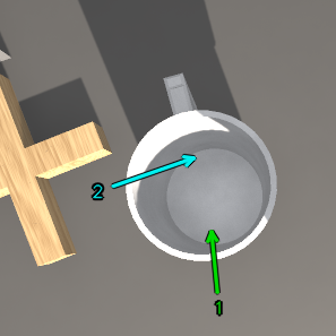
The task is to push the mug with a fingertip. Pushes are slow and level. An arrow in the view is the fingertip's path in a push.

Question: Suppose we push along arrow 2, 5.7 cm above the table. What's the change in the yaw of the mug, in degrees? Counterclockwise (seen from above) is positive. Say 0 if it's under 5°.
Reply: -35
